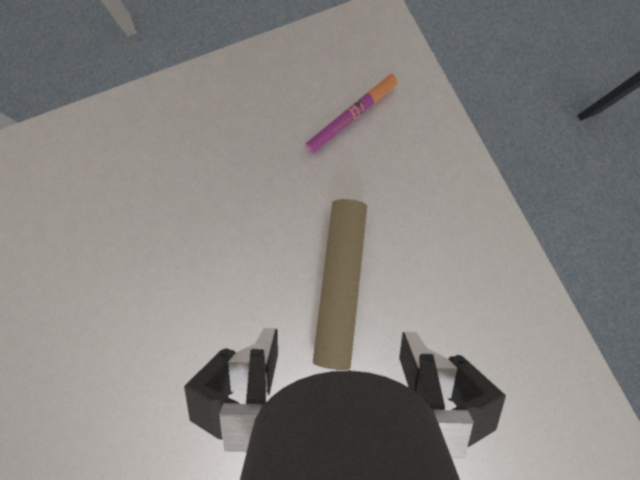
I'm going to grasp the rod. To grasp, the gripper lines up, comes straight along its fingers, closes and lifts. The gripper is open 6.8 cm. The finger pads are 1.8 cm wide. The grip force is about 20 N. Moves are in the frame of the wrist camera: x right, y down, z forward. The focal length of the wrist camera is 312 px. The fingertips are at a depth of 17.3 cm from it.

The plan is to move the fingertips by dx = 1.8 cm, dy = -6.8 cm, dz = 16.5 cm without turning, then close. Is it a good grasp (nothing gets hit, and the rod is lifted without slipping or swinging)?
Yes.
